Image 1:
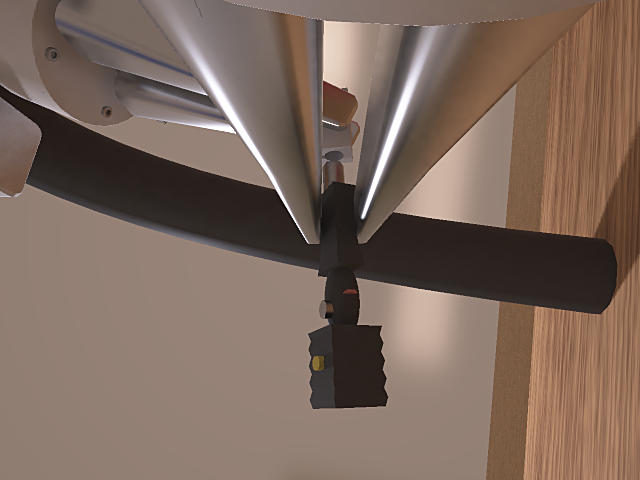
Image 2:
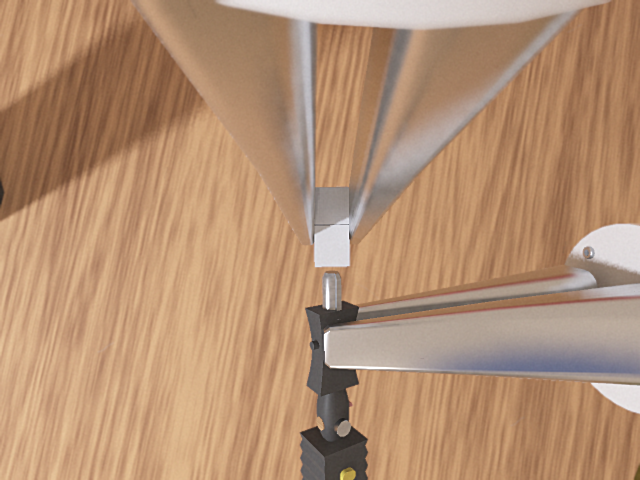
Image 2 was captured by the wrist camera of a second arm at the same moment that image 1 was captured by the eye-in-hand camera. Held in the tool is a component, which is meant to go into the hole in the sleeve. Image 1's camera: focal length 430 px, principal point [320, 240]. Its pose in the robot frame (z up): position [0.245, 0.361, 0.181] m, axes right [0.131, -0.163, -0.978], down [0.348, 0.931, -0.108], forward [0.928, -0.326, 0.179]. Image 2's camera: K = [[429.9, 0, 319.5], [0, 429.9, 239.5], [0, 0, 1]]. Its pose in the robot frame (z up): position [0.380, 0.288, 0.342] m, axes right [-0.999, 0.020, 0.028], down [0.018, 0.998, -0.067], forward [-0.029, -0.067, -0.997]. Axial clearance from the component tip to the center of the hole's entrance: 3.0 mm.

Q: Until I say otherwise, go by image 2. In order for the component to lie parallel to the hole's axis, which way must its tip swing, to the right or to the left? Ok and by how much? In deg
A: 0°

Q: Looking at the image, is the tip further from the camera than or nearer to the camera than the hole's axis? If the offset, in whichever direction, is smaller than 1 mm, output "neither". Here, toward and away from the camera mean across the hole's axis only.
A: neither

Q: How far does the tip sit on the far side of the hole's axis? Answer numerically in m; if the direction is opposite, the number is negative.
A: 0.0000

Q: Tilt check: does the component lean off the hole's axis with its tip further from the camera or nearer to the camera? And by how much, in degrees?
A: Nearer, 1°

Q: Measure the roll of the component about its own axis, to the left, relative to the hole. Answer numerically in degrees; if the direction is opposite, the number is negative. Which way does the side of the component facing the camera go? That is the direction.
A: -30

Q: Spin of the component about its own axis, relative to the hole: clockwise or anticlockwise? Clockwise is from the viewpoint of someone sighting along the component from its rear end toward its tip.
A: Clockwise
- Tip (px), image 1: [334, 163]
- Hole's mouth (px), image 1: [334, 156]
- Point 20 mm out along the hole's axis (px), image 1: [336, 209]
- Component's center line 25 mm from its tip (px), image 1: [338, 231]
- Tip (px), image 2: [331, 272]
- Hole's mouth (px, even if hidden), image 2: [331, 262]
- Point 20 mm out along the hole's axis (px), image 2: [331, 323]
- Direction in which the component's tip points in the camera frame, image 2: [-0.01, -0.99, -0.13]
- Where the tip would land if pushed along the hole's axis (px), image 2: [331, 262]
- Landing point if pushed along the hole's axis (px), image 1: [334, 155]
